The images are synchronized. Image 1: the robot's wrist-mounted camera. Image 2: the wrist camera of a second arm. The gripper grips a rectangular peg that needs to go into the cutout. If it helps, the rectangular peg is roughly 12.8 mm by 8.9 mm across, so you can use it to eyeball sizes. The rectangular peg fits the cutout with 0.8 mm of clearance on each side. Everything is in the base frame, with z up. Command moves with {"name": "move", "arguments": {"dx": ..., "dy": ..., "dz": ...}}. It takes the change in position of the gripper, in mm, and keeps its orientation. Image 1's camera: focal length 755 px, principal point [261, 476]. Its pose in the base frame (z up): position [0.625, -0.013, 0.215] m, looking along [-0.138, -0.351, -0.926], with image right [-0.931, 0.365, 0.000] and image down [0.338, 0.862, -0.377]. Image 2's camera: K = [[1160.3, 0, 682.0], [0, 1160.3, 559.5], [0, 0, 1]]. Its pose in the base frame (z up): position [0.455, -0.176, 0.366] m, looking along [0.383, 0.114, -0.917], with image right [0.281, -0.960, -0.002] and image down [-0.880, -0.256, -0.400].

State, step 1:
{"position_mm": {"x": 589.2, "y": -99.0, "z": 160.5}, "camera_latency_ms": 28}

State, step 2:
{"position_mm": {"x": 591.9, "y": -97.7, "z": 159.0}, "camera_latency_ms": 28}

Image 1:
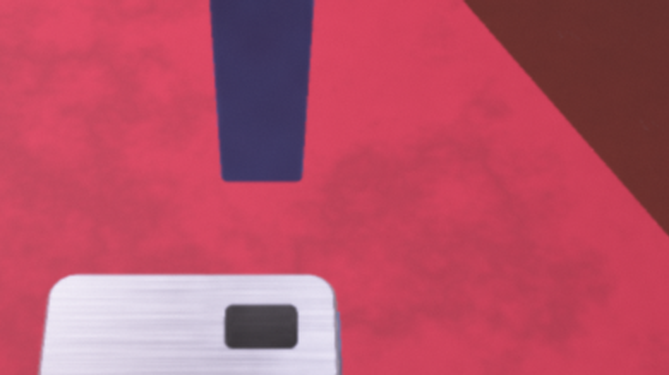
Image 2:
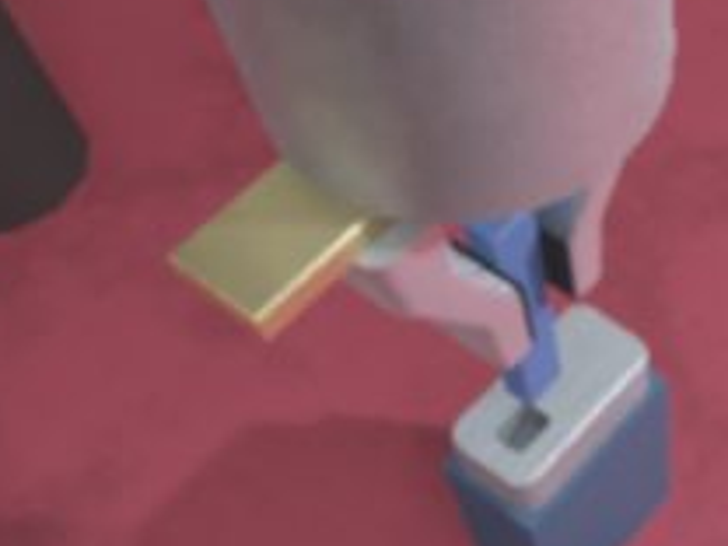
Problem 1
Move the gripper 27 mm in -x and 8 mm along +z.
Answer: {"name": "move", "arguments": {"dx": -27.0, "dy": 0.0, "dz": 8.0}}
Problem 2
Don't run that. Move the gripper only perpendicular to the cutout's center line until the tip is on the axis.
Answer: {"name": "move", "arguments": {"dx": 3.5, "dy": 8.5, "dz": 0.0}}
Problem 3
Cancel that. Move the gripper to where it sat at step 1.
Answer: {"name": "move", "arguments": {"dx": -2.7, "dy": -1.3, "dz": 1.5}}
